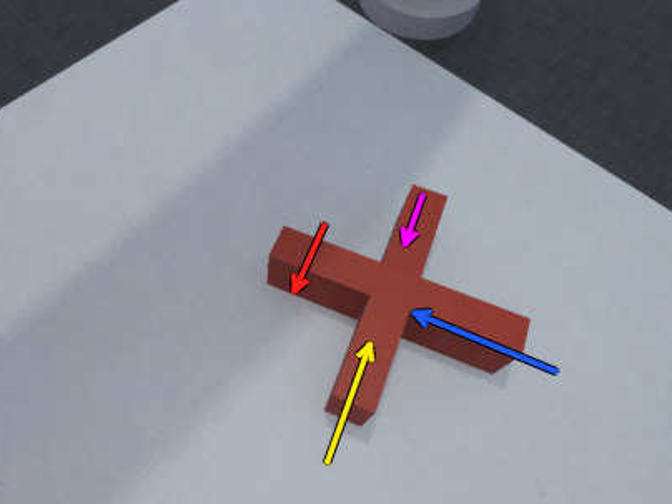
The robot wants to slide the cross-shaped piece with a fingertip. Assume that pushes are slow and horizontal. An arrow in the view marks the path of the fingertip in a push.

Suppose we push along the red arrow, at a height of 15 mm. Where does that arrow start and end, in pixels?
From [324, 224] to [294, 290]

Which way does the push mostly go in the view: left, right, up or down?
down

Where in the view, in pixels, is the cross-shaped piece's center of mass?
[387, 300]

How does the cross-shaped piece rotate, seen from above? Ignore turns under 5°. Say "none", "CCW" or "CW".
CCW
